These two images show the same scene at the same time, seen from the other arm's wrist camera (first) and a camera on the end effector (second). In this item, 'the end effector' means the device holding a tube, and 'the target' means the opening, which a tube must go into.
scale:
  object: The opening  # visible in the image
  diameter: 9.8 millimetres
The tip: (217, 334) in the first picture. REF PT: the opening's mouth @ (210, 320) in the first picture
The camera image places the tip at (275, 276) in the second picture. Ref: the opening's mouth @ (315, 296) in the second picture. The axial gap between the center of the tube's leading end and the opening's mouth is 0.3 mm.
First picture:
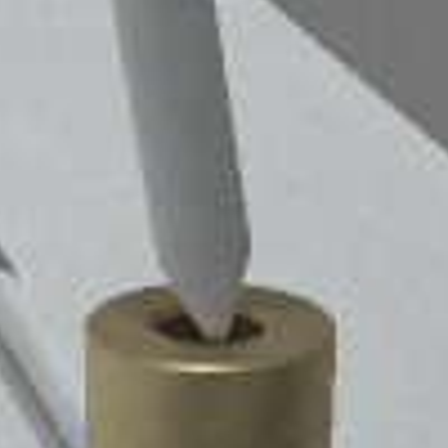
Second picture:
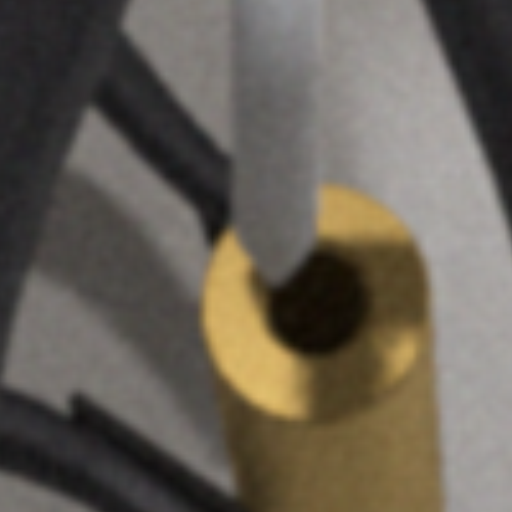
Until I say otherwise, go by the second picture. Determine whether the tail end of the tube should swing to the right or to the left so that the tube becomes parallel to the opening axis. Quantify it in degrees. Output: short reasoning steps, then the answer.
Tip at (275, 276)
30 mm back along its center line: (276, 55)
If it were straight, that would be at (248, 99)
The difference has a component of 32.8 px to the right
At about 11.19 px/mm, that's 32.8 / 11.19 = 2.9 mm
Its tail end leans asin(2.9 / 30) = 6° that way, so its tip points to the left
Answer: 6° left
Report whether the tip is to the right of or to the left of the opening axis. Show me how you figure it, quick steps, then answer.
Tip at (275, 276), opening at (315, 296)
Gap along the axis ≈ 0.3 mm
Pushed straight in, it lands at (275, 278)
Its miss has a component of 37.1 px to the left
Scale that way ≈ 10.32 px/mm
Offset = 37.1 / 10.32 = 3.6 mm
Answer: left
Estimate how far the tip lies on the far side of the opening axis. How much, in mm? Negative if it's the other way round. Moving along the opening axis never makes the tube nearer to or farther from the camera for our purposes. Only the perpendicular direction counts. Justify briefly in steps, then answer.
The second picture: tip at (275, 276), opening at (315, 296)
The first picture: tip at (217, 334), opening at (210, 320)
Let g be the gap along the axis, d the offset away from the second picture's camera, and s the offset to the right in the second picture
s ≈ -3.6 mm
In the second picture it looks 2.2 mm out along the axis: 0.45 g + 0.89 d + 0.02 s = 2.2
In the first picture it looks -1.2 mm out along the axis: 0.94 g - 0.23 d + 0.25 s = -1.2
Solving: g = 0.3 mm, d = 2.4 mm
Answer: 2.4
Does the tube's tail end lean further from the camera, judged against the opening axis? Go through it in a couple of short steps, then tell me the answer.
Tip at (275, 276)
30 mm back along its center line: (276, 55)
If it were straight, that would be at (248, 99)
The difference has a component of 41.2 px further from the camera
At about 10.35 px/mm, that's 41.2 / 10.35 = 4.0 mm
Its tail end leans asin(4.0 / 30) = 8° that way, so its tip points nearer to the camera
Answer: yes
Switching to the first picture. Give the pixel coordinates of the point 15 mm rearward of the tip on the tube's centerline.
(190, 168)
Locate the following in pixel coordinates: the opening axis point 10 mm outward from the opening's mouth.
(211, 212)
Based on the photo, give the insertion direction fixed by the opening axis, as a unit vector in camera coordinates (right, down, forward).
[-0.01, 0.94, 0.34]
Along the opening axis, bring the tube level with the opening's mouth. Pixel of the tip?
(217, 337)
